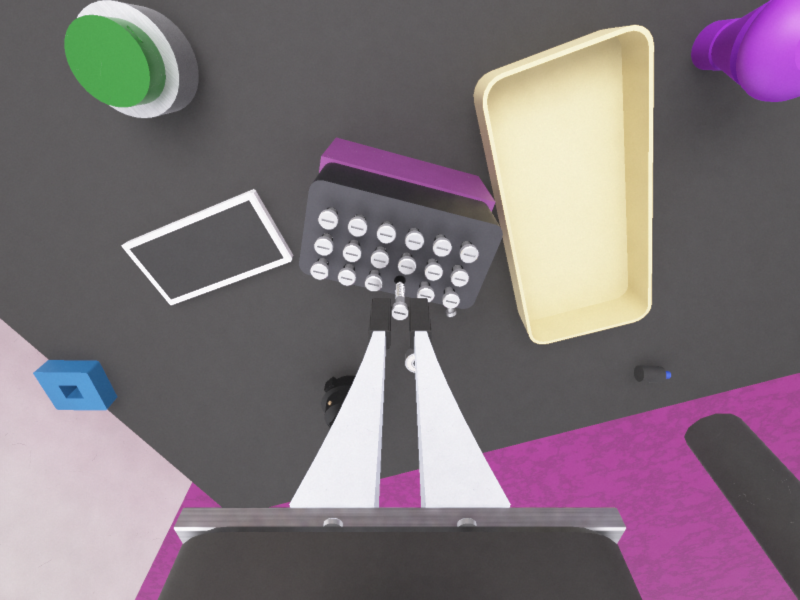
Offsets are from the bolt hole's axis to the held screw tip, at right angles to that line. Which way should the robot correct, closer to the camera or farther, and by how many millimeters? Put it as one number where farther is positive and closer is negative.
-3.4 mm
